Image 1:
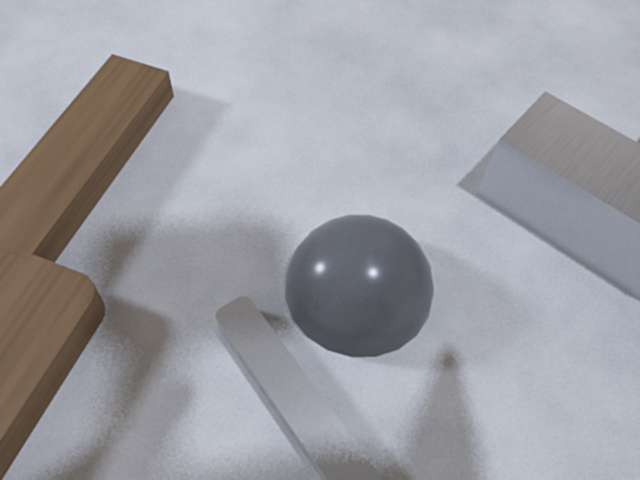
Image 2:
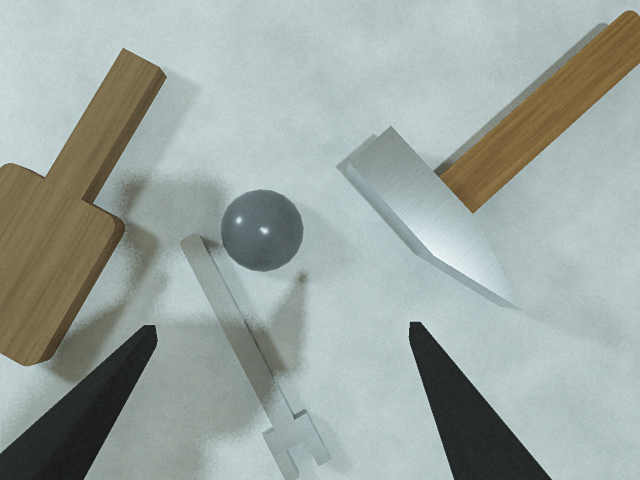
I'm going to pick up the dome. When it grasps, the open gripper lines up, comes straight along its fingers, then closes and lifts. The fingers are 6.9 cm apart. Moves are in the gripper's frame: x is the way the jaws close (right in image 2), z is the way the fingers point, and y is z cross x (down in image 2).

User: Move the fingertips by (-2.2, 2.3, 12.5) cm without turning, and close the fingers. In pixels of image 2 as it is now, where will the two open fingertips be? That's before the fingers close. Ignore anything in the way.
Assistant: (197, 247) and (322, 246)

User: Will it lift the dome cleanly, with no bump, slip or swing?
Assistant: No

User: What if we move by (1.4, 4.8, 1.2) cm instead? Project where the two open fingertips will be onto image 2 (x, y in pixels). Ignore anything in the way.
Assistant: (229, 437) and (435, 434)

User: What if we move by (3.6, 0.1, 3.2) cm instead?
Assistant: (293, 284) and (495, 282)
